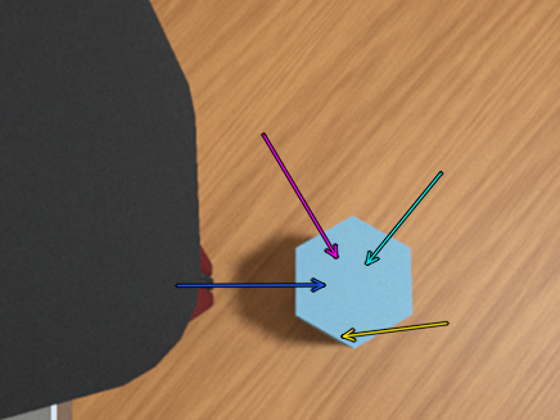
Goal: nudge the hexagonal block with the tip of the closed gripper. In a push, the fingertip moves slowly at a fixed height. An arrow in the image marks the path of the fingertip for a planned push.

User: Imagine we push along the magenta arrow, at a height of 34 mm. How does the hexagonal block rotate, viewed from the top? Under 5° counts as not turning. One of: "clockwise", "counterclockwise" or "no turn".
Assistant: no turn
